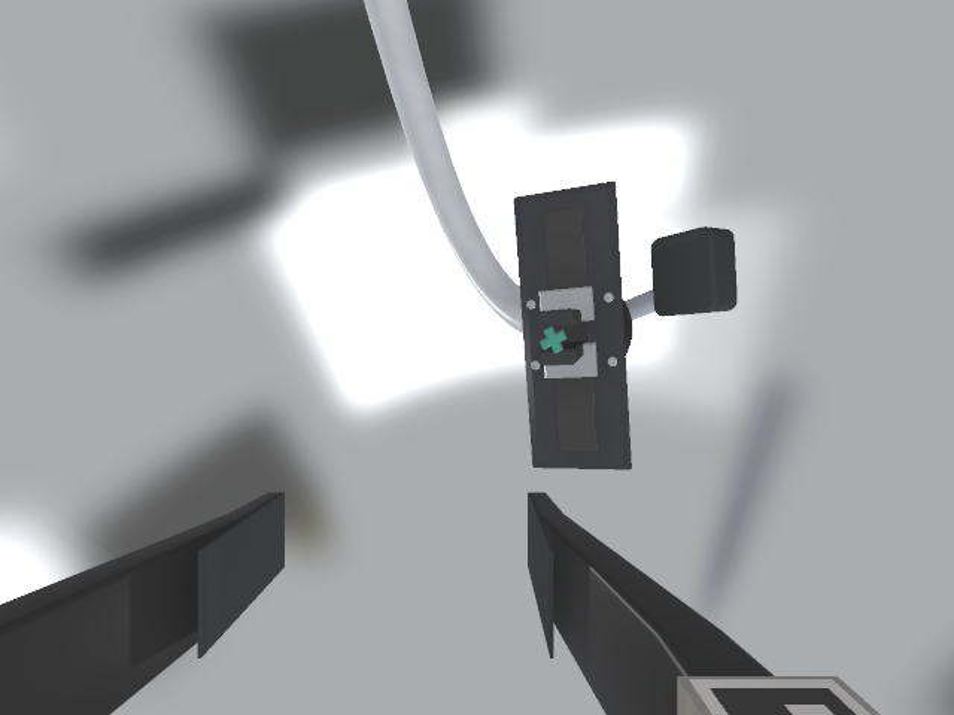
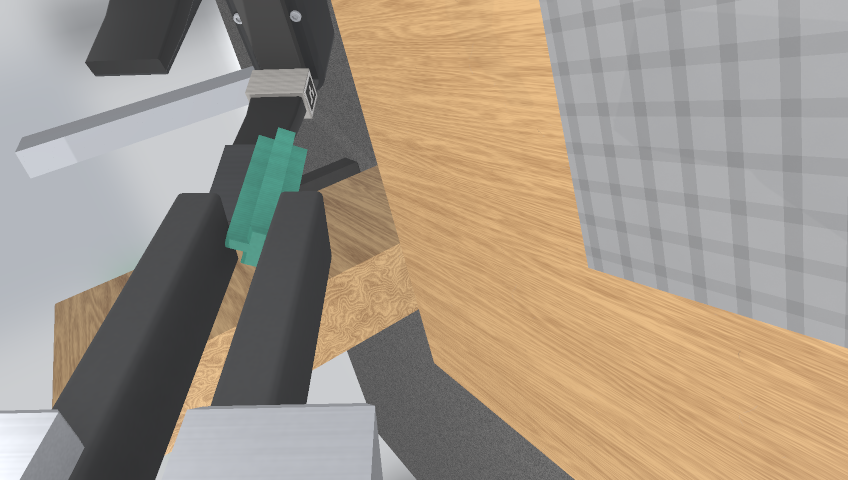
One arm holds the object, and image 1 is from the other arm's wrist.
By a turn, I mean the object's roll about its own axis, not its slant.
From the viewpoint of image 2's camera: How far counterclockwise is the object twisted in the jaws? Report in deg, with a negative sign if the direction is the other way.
-23

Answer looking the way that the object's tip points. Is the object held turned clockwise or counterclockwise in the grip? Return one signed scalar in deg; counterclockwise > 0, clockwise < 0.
-23
